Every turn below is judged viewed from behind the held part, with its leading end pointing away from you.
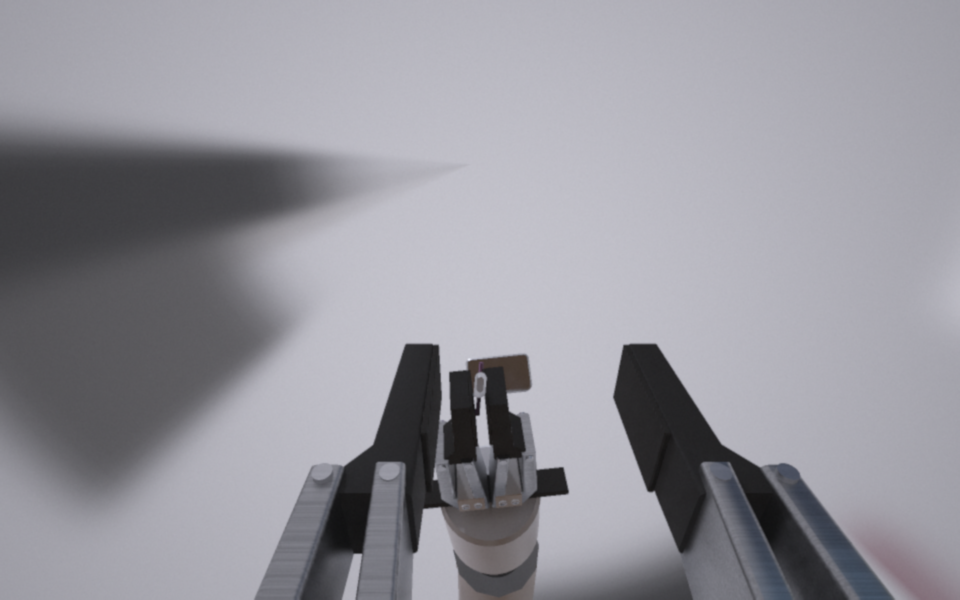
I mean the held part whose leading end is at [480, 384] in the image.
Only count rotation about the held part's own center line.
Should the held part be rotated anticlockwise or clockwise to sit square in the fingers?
clockwise
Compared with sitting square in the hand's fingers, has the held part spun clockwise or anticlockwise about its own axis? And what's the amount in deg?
10 degrees anticlockwise
